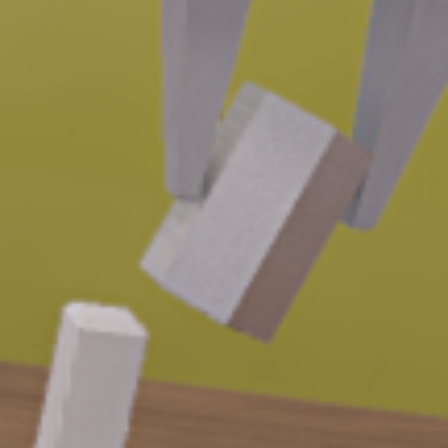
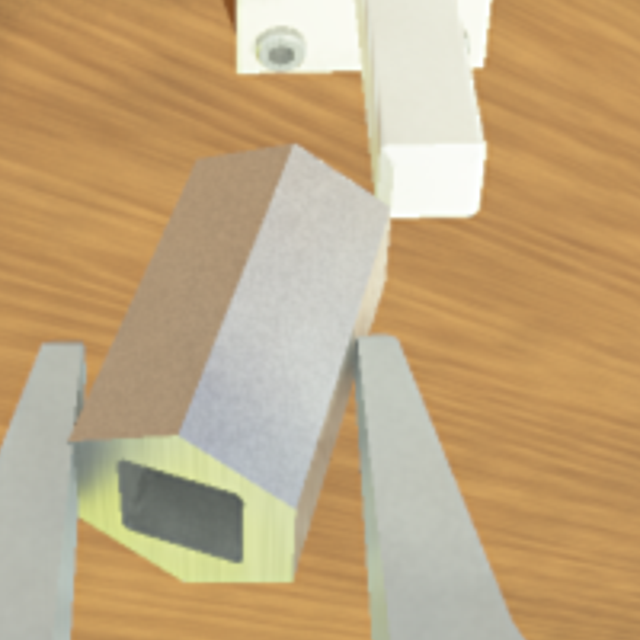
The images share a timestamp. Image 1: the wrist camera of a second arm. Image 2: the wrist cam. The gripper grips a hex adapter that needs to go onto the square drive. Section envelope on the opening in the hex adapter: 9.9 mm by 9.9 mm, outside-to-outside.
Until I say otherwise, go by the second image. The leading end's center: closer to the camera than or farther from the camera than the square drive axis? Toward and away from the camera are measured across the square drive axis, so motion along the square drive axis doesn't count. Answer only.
Closer
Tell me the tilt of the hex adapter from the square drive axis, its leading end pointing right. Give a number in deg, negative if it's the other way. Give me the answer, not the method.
19.1
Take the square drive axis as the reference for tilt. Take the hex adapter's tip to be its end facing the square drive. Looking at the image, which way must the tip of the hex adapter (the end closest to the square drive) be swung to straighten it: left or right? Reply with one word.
left
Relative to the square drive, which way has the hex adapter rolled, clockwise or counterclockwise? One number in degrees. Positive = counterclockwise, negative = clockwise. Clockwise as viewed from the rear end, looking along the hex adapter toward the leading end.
-0.9
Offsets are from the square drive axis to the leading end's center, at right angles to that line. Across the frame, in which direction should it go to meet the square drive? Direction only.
right
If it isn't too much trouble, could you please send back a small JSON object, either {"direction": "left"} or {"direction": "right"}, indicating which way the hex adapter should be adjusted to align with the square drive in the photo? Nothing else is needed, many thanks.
{"direction": "right"}
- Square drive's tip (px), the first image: [107, 313]
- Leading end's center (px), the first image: [203, 304]
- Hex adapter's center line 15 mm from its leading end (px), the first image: [258, 207]
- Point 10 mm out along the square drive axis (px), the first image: [122, 240]
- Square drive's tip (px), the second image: [431, 190]
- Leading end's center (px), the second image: [292, 218]
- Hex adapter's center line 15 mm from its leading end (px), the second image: [239, 358]
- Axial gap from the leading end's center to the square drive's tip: 3.0 mm
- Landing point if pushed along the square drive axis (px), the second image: [291, 192]
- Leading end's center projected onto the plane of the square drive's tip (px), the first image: [198, 326]
